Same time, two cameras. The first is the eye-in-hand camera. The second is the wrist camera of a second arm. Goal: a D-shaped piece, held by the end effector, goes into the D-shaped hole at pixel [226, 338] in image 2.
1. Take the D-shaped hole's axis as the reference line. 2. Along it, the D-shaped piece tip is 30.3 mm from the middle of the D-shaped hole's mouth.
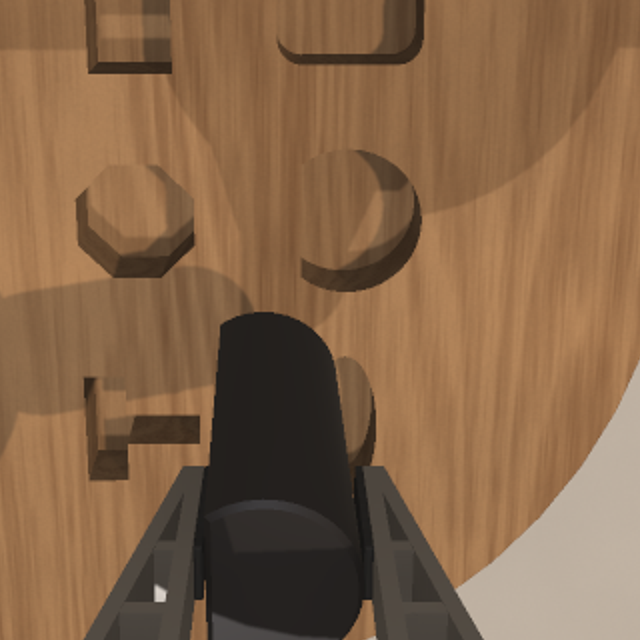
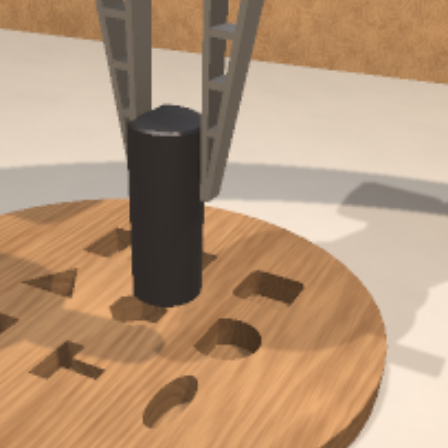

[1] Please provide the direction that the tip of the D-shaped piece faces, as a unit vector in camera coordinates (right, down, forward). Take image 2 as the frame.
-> [-0.09, 0.78, 0.62]
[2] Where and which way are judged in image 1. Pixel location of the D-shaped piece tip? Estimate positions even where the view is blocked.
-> [263, 377]
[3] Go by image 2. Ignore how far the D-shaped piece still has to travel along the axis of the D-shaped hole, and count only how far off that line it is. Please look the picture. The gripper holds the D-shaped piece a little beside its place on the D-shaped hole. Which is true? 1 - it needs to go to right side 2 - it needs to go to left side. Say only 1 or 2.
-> 1
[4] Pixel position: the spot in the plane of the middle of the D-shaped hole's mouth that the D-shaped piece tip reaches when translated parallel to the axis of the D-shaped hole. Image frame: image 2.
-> [166, 351]
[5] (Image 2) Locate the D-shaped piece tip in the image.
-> [166, 288]
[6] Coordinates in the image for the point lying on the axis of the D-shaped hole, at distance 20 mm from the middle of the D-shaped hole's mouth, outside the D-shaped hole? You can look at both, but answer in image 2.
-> [228, 298]
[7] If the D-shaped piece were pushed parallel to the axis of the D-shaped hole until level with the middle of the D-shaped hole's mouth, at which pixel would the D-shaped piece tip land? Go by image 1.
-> [264, 318]
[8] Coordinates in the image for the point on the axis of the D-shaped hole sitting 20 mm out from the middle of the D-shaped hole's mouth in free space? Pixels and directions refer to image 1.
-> [353, 252]
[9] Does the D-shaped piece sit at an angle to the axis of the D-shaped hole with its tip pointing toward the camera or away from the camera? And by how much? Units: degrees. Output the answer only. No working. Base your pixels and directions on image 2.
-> Away, 2°
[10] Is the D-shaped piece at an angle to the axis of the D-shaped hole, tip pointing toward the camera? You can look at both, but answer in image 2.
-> No
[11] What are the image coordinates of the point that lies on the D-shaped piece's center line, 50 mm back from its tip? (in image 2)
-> [165, 163]
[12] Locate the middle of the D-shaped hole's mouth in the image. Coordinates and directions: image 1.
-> [347, 222]
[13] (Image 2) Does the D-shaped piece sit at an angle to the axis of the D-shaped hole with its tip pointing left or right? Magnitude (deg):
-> 0°
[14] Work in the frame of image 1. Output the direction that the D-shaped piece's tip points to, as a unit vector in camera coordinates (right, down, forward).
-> [-0.02, -0.31, 0.95]
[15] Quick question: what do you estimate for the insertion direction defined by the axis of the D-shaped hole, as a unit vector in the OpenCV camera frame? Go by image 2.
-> [-0.09, 0.79, 0.60]
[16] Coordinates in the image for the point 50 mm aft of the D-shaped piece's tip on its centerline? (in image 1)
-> [263, 527]
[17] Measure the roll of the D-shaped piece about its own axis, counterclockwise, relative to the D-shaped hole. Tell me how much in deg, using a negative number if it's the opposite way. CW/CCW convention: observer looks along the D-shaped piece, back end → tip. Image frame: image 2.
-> 0
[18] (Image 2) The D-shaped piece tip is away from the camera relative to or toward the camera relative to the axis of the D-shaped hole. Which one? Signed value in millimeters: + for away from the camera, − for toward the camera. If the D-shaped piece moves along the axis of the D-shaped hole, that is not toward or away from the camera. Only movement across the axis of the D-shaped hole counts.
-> -11.0
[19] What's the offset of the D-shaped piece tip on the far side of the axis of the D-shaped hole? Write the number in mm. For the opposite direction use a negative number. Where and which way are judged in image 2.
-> -11.0
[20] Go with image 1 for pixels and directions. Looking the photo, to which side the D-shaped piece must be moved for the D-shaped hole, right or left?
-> Right
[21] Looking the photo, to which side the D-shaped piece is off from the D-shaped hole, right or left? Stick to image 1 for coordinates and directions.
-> Left
